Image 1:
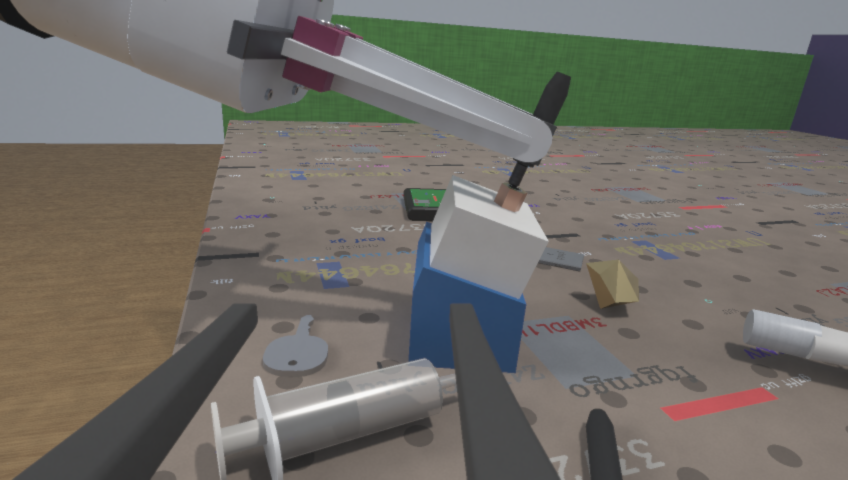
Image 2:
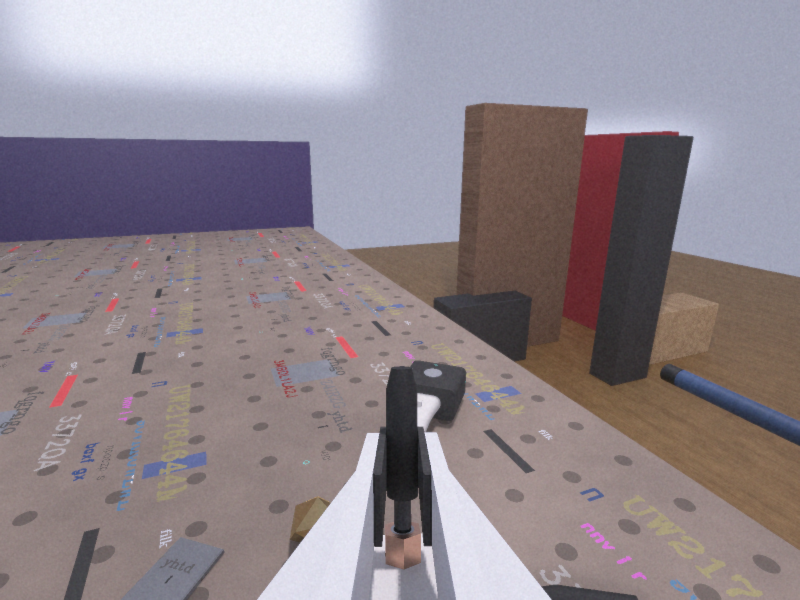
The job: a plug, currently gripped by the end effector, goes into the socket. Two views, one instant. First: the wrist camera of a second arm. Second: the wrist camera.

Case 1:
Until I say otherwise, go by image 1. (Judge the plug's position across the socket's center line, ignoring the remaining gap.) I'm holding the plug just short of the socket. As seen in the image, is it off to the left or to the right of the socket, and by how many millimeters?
To the left, 1.3 mm
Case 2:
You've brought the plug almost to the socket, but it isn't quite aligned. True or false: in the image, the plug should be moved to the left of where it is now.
False
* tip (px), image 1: (512, 185)
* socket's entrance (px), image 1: (514, 187)
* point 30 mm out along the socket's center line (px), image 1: (543, 126)
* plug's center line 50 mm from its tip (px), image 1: (562, 78)
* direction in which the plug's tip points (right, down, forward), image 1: [-0.36, 0.87, 0.35]
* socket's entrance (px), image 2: (402, 528)
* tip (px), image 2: (402, 528)
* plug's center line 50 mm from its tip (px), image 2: (401, 373)
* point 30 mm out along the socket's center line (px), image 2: (401, 436)
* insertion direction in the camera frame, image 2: [0.01, 1.00, 0.02]
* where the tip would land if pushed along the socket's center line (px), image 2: (402, 531)
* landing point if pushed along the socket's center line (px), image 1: (512, 186)
